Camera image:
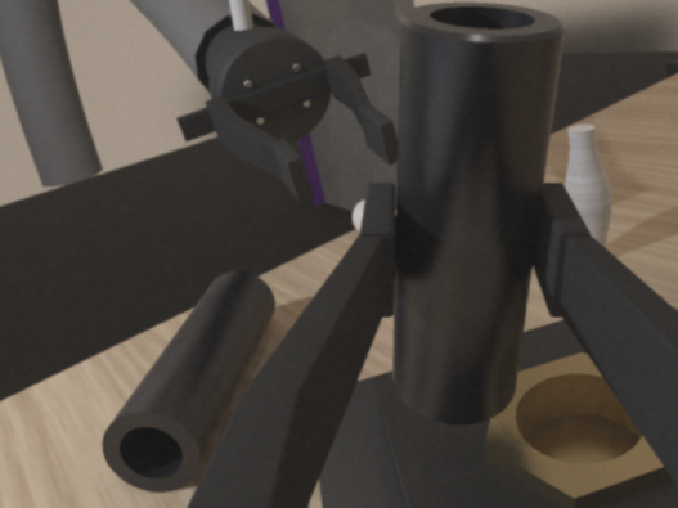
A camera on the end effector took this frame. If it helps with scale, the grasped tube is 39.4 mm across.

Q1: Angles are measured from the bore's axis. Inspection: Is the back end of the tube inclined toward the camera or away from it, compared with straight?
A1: The back end is inclined 7° toward the camera.
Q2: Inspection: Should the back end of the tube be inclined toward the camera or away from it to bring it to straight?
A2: The back end should be inclined 7° away from the camera.
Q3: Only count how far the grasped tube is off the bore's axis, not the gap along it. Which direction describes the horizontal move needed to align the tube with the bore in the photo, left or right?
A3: Right
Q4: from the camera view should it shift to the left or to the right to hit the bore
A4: to the right
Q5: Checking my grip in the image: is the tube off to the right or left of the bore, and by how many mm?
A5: Left, 37.2 mm
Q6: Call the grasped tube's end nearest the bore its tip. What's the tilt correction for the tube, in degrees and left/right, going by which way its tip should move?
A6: 12° right
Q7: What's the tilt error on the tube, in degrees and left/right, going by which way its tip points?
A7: 12° left
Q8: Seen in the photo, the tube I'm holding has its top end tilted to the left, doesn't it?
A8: No
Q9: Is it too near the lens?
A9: No
